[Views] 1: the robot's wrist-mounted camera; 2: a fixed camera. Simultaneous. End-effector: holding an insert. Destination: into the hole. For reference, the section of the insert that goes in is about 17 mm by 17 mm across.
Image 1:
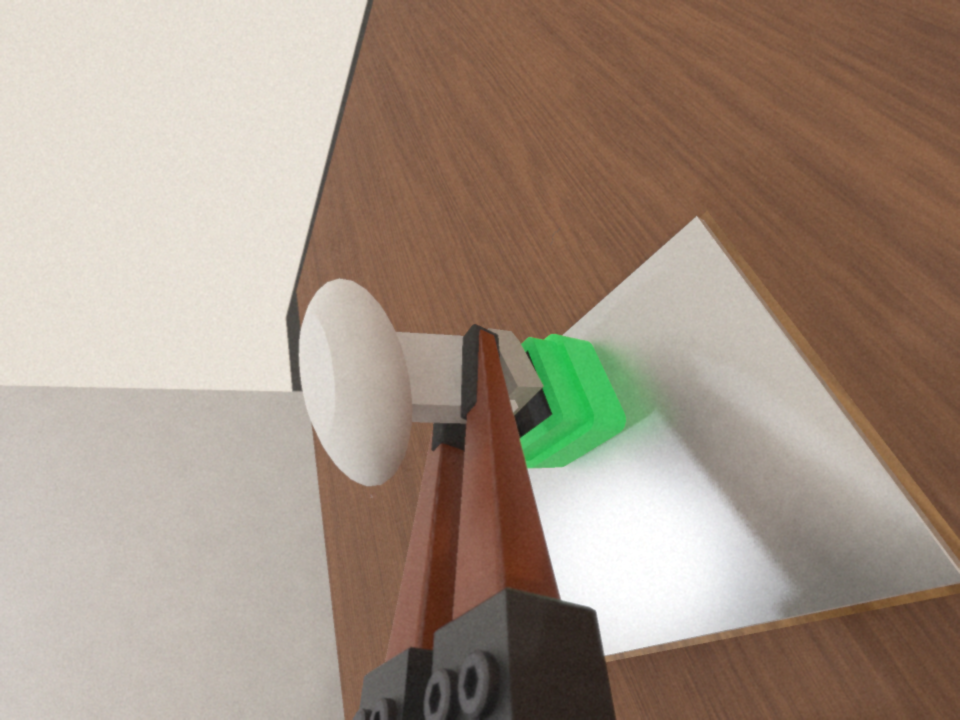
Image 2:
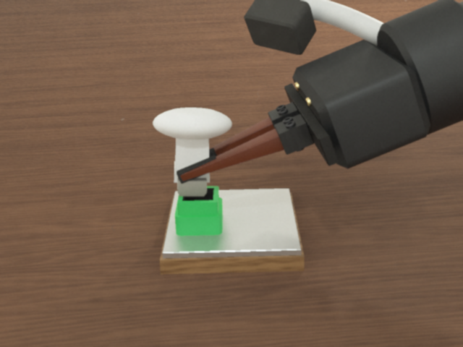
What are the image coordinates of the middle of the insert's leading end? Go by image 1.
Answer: x=514, y=380
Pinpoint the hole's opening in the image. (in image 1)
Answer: x=516, y=399
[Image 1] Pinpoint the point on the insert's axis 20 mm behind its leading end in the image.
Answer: x=449, y=377
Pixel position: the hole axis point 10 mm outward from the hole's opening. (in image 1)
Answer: x=485, y=397
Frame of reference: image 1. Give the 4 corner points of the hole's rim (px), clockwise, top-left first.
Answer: x=487, y=387, x=527, y=349, x=552, y=414, x=506, y=448
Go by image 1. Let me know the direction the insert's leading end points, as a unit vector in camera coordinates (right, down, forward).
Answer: [0.77, 0.06, 0.63]
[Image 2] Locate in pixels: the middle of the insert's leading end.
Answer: x=191, y=191
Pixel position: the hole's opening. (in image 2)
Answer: x=198, y=194
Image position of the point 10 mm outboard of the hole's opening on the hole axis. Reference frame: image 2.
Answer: x=197, y=178
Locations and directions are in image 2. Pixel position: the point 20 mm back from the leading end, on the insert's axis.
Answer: x=192, y=160
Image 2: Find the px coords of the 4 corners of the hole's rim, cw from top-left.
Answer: x=184, y=188, x=214, y=187, x=213, y=200, x=182, y=201
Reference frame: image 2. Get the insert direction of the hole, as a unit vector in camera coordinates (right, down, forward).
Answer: [0.03, 0.93, 0.38]
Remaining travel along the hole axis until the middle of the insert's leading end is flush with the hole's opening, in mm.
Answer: 1.1 mm
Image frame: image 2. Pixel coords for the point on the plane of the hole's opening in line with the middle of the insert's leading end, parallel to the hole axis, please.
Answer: x=191, y=192
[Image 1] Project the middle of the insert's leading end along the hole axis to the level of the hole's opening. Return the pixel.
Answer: x=517, y=380
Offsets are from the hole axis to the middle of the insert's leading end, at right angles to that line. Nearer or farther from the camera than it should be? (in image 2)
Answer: farther
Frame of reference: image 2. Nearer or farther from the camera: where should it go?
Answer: nearer
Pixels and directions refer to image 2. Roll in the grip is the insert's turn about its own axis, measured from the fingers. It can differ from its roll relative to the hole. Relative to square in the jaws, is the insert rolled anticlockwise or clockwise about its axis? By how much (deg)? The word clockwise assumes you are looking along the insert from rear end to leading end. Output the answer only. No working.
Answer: 0.0°
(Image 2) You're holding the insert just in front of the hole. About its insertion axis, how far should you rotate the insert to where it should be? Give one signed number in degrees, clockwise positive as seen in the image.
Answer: +5.5°
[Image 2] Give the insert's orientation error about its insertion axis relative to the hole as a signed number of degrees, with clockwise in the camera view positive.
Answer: -5.5°
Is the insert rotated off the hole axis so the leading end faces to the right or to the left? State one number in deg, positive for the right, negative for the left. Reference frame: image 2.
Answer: -3.8
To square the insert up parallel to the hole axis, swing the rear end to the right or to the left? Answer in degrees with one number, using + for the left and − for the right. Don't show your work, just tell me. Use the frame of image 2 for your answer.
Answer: 3.8
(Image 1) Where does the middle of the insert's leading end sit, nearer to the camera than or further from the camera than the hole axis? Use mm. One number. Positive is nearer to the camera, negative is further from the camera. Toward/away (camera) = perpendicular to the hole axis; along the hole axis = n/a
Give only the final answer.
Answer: -0.5
